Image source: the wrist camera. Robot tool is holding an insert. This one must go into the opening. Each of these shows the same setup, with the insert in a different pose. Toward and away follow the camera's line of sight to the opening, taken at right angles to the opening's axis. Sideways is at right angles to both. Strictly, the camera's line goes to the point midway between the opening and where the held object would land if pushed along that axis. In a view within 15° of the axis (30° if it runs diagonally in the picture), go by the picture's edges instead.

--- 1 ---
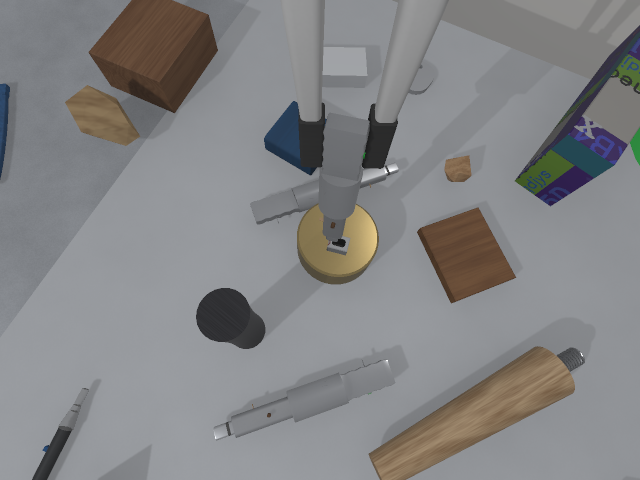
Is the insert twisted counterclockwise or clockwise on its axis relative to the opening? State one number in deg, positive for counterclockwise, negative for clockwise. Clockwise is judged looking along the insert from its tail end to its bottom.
1
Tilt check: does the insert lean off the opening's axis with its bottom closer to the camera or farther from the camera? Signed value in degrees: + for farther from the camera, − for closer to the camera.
-2
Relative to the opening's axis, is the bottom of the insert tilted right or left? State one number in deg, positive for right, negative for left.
2

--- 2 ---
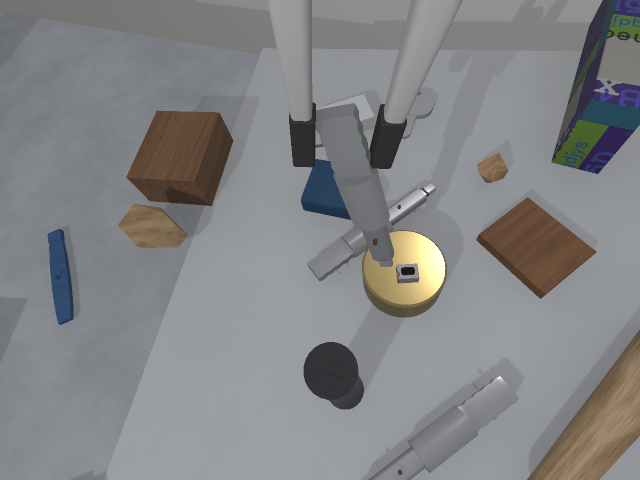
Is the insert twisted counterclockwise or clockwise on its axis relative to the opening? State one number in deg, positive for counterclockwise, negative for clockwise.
-6
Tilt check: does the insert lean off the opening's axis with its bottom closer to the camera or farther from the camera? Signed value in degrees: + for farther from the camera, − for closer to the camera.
-5
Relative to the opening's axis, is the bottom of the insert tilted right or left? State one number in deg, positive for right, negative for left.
11

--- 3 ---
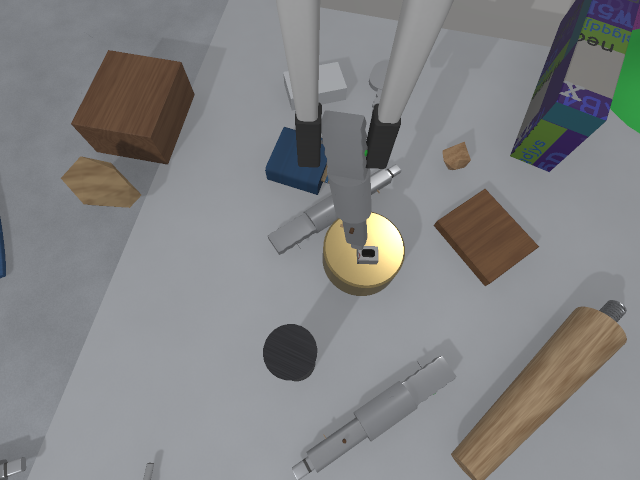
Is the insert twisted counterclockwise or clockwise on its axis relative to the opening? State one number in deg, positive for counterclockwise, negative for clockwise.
-16
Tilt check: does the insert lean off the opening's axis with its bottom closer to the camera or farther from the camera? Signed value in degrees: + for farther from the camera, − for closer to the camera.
0
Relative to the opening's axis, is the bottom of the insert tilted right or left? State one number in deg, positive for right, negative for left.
10

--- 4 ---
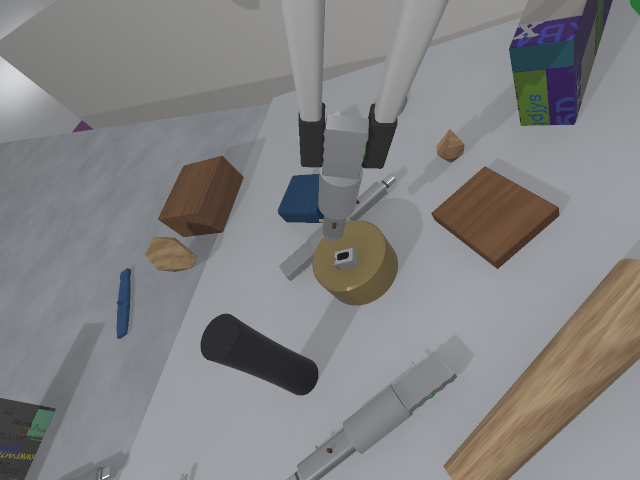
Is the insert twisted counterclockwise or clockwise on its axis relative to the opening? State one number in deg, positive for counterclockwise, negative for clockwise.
-7
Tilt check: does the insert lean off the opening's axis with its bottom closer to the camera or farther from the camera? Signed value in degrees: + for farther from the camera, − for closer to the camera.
29
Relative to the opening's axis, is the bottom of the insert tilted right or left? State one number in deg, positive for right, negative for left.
-16

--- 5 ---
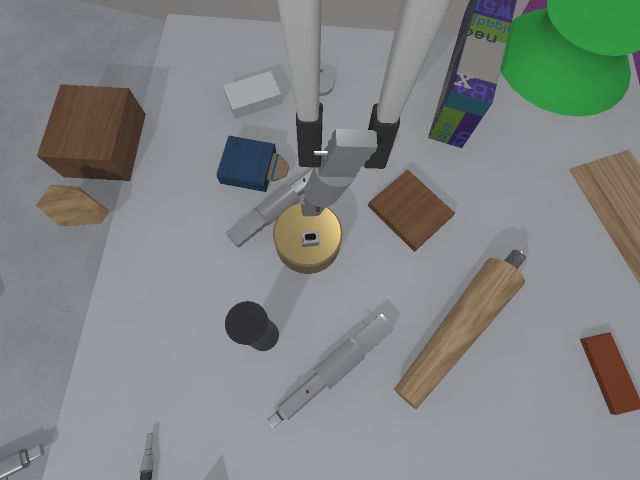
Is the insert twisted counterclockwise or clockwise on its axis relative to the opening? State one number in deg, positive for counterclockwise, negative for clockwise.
-4
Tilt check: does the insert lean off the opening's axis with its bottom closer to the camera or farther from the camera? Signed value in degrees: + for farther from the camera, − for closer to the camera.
9
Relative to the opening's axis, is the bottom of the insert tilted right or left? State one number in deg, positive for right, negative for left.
-9

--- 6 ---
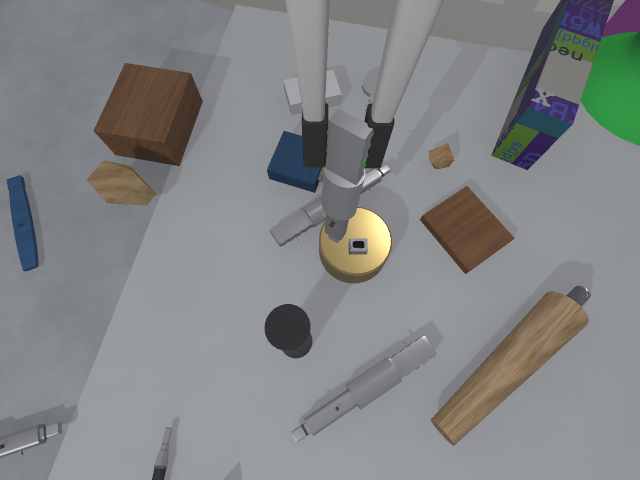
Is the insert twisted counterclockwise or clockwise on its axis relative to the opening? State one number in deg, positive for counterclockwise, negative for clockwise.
-32
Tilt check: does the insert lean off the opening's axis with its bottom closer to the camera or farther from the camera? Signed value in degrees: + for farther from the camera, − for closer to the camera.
-1
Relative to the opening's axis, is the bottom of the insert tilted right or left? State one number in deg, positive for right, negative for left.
-1

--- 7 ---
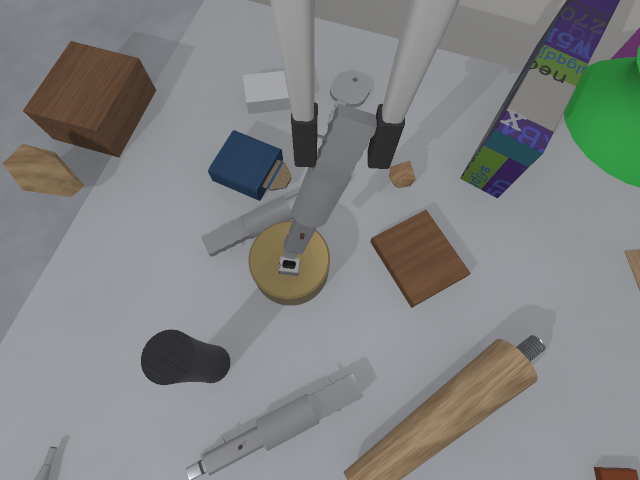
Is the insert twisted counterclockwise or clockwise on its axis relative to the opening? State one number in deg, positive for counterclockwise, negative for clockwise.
0
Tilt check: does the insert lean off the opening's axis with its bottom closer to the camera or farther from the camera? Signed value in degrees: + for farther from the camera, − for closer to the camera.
-6
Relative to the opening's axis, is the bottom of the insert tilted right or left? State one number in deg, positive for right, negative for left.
-17
